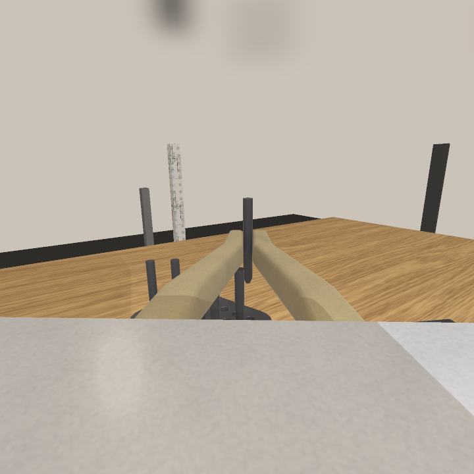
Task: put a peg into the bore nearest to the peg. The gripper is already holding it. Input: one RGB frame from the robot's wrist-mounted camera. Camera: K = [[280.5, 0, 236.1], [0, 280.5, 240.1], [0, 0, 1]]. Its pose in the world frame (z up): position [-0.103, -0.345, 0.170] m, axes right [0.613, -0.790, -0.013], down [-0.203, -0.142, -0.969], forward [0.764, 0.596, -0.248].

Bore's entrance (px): (250, 318)
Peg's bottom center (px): (247, 282)
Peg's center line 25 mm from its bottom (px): (247, 245)
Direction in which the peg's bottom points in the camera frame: [0.01, 0.96, 0.29]
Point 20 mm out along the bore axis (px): (250, 291)
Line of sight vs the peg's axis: 65°
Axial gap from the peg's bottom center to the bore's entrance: 26 mm
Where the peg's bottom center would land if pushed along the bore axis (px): (247, 318)
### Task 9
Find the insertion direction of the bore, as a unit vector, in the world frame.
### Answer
[0.00, 0.00, -1.00]
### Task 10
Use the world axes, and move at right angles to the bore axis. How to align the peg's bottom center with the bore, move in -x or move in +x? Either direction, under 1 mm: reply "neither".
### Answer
neither
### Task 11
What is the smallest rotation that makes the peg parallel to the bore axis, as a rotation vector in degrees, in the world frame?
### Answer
[-2, 2, 0]
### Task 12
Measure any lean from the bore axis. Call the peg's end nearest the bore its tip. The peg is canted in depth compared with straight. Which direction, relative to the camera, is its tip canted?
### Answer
Away from the camera
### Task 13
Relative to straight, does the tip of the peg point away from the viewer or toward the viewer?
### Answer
away
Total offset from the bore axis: 2 mm
